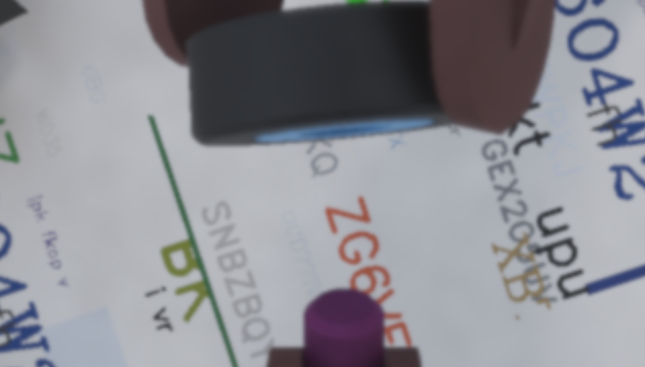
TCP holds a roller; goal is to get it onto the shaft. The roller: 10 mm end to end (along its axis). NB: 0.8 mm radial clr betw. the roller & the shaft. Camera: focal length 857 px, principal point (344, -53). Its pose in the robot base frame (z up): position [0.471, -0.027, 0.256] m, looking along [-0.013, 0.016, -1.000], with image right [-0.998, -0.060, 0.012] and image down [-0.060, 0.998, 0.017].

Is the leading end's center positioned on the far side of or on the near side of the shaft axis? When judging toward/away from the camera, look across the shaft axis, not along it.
far side
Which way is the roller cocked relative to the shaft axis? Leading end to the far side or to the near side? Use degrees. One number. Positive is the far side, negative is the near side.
-25
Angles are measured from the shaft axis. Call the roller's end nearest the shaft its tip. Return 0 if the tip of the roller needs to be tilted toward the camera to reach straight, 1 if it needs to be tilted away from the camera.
1
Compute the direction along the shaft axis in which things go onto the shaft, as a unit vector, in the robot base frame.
[-0.06, 0.99, -0.14]
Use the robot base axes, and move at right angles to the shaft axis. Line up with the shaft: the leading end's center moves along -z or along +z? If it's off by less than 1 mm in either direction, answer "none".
+z
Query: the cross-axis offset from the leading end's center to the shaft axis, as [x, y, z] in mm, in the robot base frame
[0.1, 0.4, 2.7]
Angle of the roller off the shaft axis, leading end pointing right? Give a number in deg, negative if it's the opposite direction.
+5
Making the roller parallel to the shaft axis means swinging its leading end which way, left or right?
left
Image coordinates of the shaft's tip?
(344, 305)
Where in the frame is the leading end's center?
(344, 131)
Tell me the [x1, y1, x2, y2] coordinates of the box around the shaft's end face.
[313, 287, 375, 323]
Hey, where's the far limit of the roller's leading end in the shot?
(350, 138)
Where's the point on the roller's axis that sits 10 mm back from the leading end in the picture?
(335, 37)
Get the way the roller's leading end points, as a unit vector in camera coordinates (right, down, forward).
[0.10, 0.96, -0.27]
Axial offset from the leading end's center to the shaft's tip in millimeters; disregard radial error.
18 mm
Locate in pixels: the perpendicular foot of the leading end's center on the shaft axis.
(344, 141)
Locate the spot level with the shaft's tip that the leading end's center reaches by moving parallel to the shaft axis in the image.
(344, 290)
